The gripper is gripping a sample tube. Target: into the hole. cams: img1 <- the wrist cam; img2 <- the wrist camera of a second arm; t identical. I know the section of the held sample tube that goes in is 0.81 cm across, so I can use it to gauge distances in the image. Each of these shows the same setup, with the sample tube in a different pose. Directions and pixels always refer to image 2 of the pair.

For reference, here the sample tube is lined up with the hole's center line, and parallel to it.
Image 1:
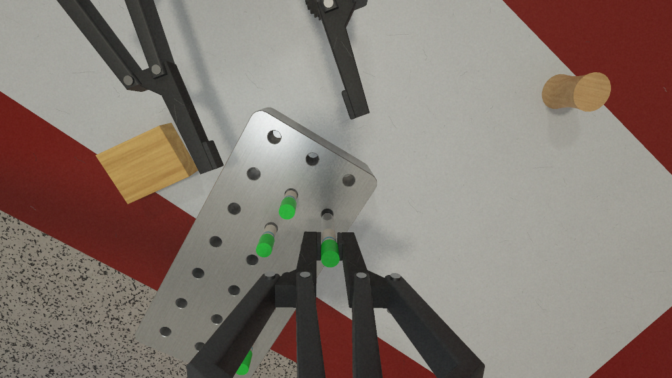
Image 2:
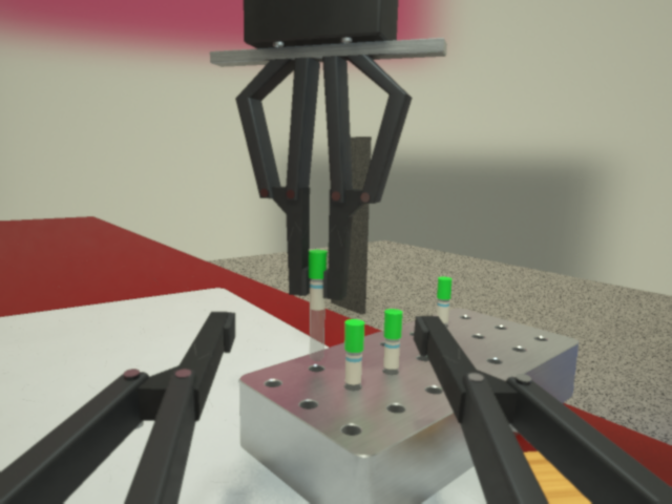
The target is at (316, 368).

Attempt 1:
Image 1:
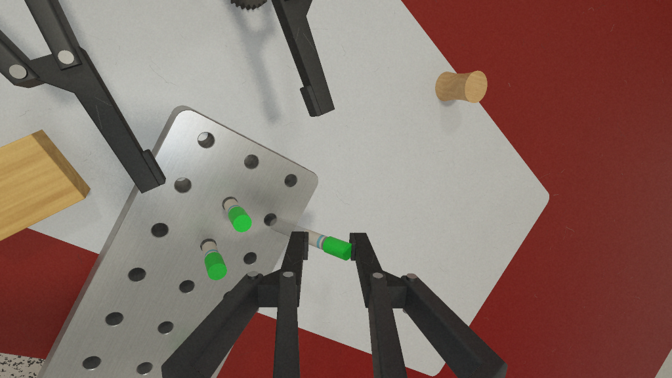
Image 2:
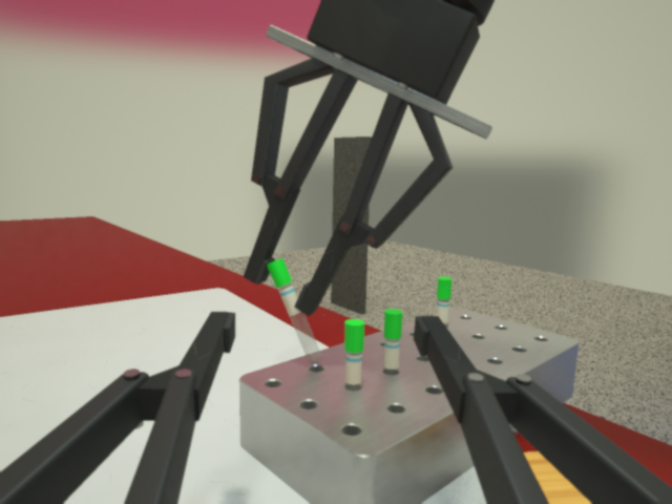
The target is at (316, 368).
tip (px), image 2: (317, 363)

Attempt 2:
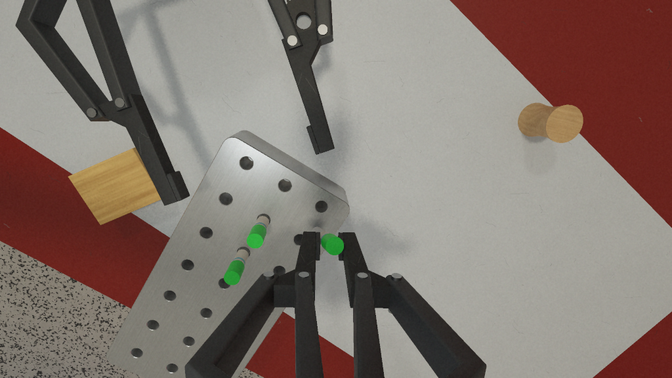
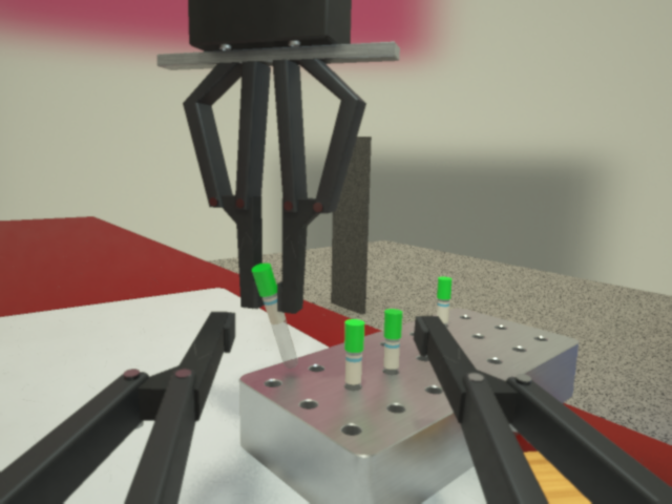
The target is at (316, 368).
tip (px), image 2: (292, 366)

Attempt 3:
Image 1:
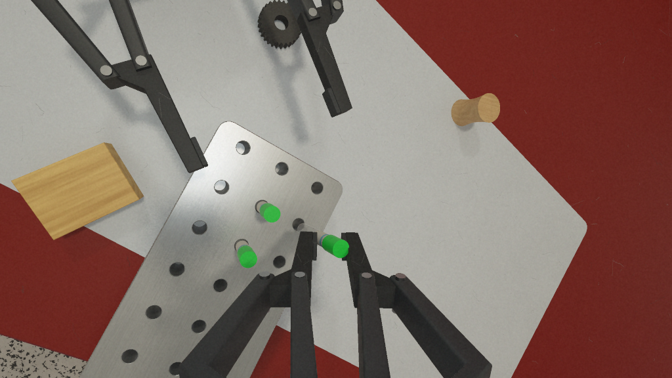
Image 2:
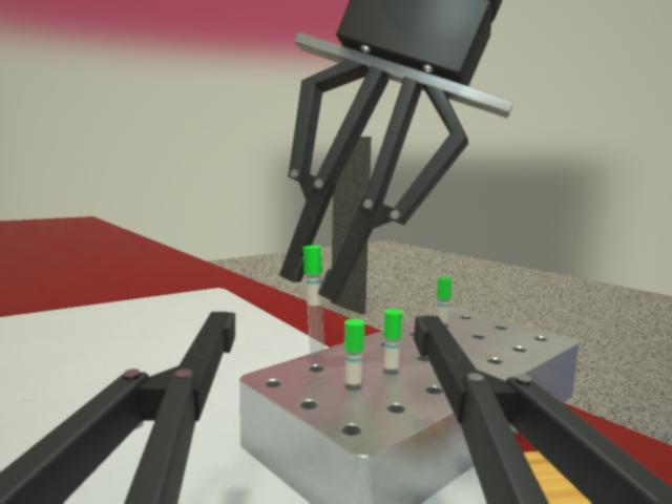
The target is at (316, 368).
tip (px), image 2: (317, 356)

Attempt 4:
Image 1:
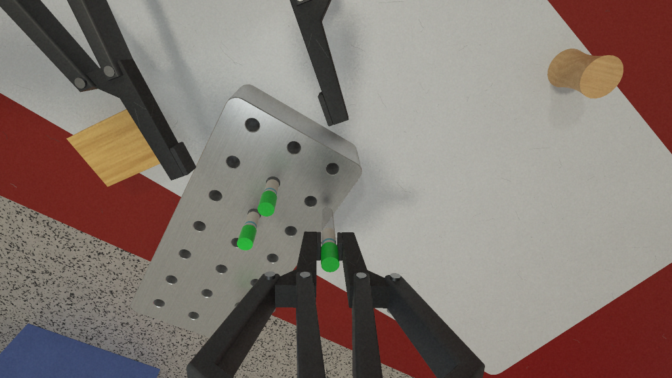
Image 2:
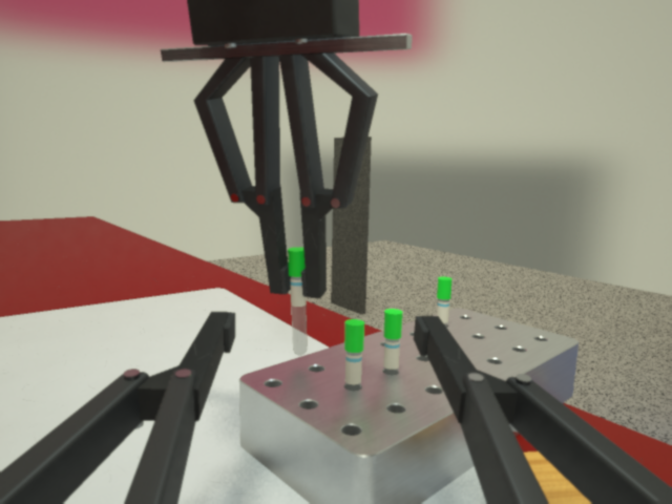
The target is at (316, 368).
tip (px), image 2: (300, 354)
